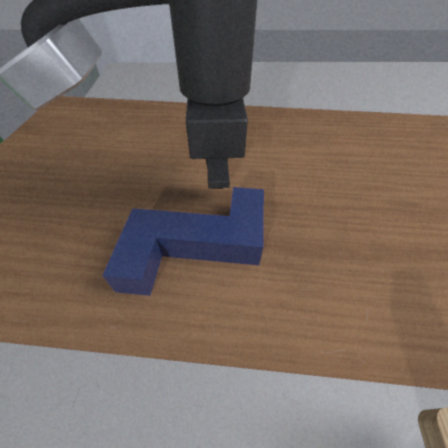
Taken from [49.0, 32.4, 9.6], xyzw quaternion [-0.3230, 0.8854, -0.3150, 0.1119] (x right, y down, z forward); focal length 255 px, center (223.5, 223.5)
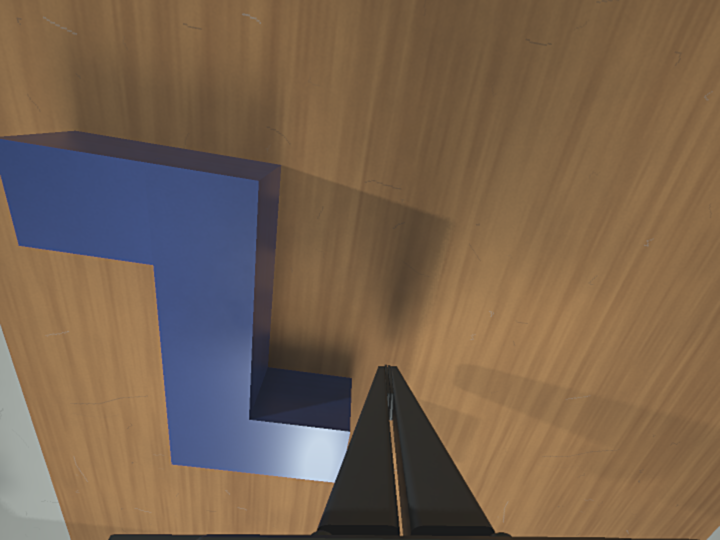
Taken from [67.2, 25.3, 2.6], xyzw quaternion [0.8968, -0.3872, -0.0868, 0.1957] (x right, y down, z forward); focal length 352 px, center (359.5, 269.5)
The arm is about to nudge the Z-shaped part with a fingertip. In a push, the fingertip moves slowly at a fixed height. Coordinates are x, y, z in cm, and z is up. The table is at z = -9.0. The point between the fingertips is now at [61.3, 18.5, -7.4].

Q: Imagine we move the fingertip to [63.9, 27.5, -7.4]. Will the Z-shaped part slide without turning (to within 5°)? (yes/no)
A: no
